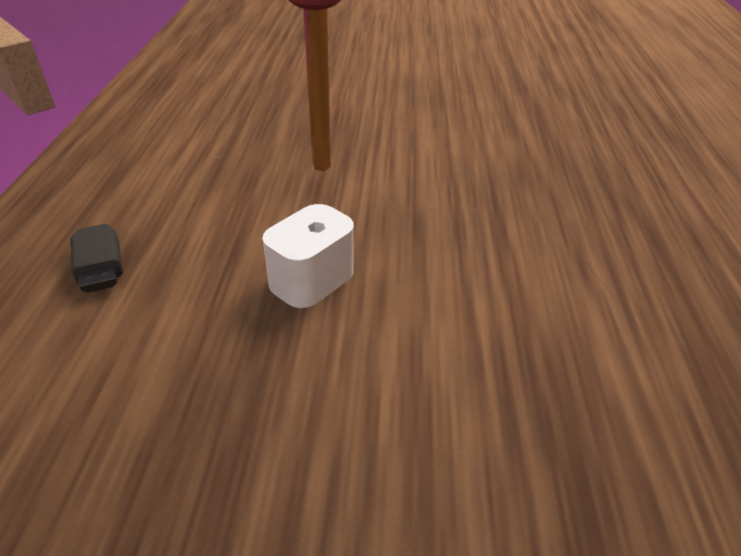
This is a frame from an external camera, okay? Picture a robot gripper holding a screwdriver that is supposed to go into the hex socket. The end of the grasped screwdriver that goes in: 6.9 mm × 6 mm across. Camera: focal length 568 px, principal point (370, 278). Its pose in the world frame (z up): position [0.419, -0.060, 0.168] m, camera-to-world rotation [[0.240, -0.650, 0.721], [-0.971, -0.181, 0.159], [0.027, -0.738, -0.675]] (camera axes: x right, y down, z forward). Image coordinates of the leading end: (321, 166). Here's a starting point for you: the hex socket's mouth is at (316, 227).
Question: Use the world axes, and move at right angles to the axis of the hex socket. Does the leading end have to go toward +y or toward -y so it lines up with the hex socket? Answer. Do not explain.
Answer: +y
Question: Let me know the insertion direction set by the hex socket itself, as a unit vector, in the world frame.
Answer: [0.00, 0.00, -1.00]
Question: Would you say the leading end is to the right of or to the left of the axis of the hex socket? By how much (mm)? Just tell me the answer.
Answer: 2.8 mm right
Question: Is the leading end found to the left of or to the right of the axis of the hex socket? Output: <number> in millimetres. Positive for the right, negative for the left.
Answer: 2.8
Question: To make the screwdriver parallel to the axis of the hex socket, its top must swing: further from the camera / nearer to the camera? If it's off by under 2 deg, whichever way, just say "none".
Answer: Further
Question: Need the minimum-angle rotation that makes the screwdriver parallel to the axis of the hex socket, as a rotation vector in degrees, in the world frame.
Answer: [-3, 10, 0]
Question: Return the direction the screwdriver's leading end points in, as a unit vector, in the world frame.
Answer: [0.17, 0.06, -0.98]
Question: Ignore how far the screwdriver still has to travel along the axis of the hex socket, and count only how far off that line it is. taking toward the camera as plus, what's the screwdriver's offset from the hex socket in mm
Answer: +2.9 mm
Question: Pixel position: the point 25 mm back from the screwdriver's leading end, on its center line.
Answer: (319, 109)
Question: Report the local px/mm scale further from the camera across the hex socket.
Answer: 1.5
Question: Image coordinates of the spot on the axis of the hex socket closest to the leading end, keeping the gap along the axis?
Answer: (313, 162)
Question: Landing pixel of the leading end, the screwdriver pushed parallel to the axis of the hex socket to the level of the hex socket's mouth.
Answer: (323, 231)
